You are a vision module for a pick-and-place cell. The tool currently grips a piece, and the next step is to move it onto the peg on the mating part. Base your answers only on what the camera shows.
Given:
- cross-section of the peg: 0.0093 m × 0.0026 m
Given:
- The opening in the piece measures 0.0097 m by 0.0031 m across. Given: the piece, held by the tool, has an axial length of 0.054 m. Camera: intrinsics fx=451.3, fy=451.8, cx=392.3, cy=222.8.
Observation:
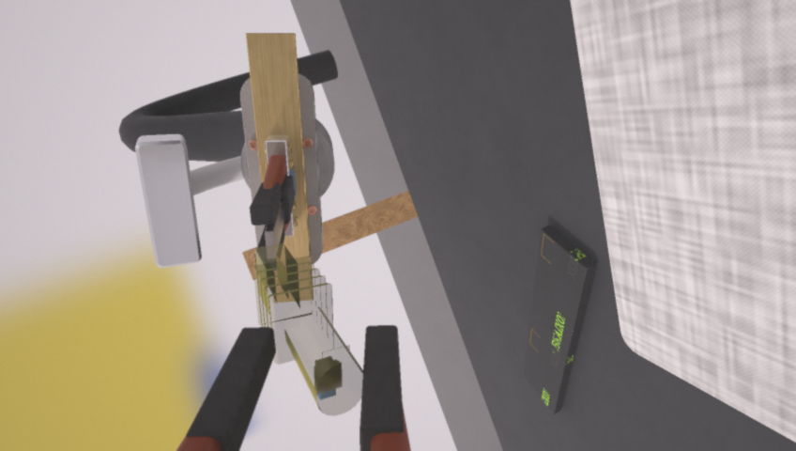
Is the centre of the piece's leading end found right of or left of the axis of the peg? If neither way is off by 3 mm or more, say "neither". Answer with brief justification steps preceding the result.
Leading end at x=271, y=269, peg at x=270, y=245
Gap along the axis ≈ 16.7 mm
Pushed straight on, it lands at x=277, y=246
Its miss has a component of 6.9 px right
Scale that way ≈ 3.29 px/mm
Offset = 6.9 / 3.29 = 2.1 mm
Answer: neither
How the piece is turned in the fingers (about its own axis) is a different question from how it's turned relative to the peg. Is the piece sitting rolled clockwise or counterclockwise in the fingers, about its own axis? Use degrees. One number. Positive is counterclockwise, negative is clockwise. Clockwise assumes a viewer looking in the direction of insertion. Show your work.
Across its leading end, its midline runs from x=257, y=271 to x=285, y=266
Square in the fingers, that would run from x=257, y=272 to x=285, y=266
So it's rolled about 2° clockwise
Answer: -2
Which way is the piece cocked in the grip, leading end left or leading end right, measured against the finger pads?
Left
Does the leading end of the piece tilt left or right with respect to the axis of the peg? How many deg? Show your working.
Leading end at x=271, y=269
50 mm back along its center line: x=334, y=377
If it were straight, that would be at x=241, y=390
The difference has a component of 87.4 px right
At about 5.54 px/mm, that's 87.4 / 5.54 = 15.8 mm
Its rear end leans asin(15.8 / 50) = 18° that way, so its leading end points left
Answer: Left, 18°
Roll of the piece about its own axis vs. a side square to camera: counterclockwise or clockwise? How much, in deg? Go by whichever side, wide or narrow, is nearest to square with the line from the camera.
Clockwise, 22°
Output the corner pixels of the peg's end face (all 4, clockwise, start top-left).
x=264, y=231, x=273, y=231, x=276, y=258, x=267, y=259
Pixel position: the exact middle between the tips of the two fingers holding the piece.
x=320, y=339
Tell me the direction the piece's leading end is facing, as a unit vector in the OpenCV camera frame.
[-0.46, -0.32, 0.83]
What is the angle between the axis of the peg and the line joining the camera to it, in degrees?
23°
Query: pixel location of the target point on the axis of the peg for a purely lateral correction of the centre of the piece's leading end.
x=263, y=268
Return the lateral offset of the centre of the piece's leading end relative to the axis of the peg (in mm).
2.1 mm
